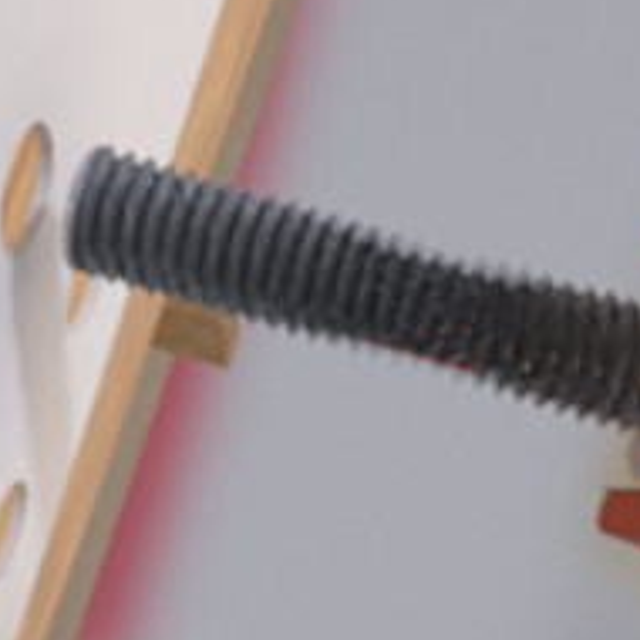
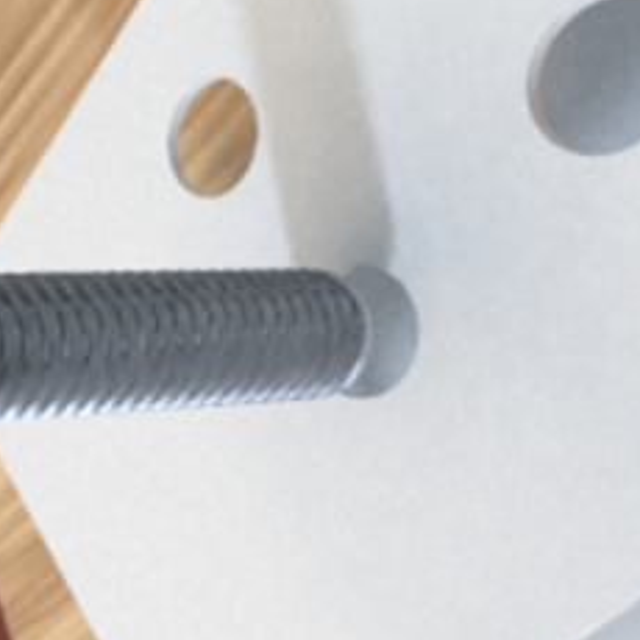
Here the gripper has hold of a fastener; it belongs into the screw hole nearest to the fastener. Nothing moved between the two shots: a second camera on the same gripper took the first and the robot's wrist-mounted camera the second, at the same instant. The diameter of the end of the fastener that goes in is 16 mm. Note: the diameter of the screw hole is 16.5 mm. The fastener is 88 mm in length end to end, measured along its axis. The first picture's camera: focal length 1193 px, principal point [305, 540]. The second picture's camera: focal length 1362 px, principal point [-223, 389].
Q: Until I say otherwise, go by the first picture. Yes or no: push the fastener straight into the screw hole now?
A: Yes. It's lined up and straight, so push it straight in.
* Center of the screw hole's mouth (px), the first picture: [27, 191]
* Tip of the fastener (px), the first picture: [84, 207]
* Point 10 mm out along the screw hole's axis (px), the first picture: [106, 213]
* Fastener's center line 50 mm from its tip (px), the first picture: [484, 324]
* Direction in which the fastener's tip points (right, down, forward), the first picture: [-0.96, -0.29, 0.05]
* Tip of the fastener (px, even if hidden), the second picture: [318, 333]
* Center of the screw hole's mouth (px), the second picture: [359, 332]
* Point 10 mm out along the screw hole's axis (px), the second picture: [302, 334]
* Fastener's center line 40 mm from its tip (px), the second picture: [59, 344]
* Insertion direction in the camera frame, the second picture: [0.88, -0.05, 0.47]
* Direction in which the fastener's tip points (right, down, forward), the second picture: [0.88, -0.05, 0.48]
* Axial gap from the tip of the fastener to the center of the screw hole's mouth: 7.2 mm
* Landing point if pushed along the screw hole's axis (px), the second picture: [359, 331]
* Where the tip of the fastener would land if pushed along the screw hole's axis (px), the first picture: [28, 191]
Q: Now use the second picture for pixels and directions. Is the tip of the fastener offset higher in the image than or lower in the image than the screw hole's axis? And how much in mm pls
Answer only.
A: Higher, 0.1 mm
